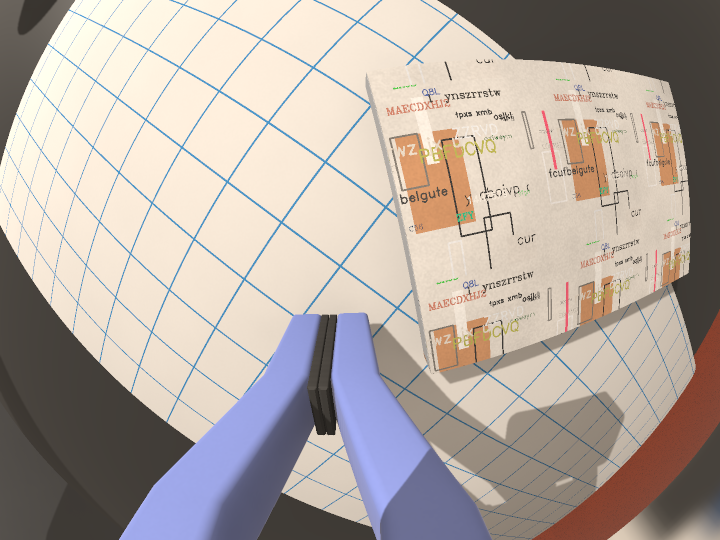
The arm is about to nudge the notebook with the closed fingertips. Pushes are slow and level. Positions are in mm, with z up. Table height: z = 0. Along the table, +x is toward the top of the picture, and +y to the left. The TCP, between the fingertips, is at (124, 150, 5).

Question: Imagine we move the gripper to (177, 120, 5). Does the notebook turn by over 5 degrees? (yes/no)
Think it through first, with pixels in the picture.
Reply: The push goes from (331, 337) to (437, 157).
In the picture, it goes mostly up.
The center of mass is at (590, 192).
The push's line passes left of the center of mass.
Pushing up, left of the center of mass, turns it clockwise.
Answer: yes
